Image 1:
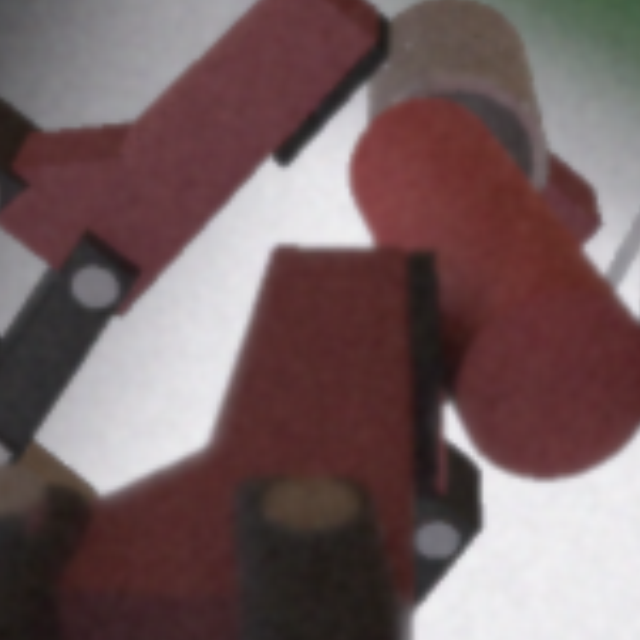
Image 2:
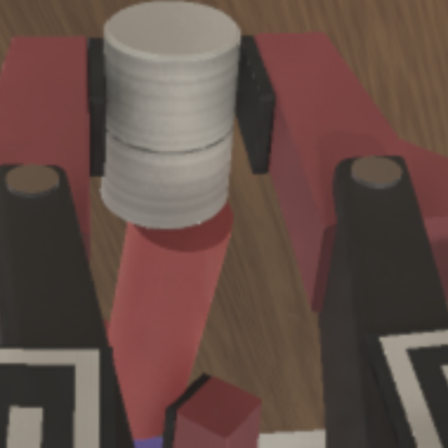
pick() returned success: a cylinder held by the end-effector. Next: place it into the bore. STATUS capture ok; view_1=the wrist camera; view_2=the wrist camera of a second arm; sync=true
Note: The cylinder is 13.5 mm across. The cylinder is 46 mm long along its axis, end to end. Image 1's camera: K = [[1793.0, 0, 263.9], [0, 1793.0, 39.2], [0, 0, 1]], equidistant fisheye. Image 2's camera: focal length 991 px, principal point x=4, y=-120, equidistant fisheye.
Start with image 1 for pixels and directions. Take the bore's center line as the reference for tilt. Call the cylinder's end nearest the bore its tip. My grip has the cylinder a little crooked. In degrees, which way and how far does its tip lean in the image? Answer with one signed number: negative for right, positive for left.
10°

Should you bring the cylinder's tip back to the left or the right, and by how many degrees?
The right, 10°

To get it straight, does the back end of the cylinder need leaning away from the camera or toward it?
Away from the camera

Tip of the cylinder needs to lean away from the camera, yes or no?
No

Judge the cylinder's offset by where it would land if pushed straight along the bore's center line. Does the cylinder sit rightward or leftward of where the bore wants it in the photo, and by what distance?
Leftward, 3 mm

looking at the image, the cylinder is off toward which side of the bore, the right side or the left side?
the left side

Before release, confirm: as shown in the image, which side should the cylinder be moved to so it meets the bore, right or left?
Right
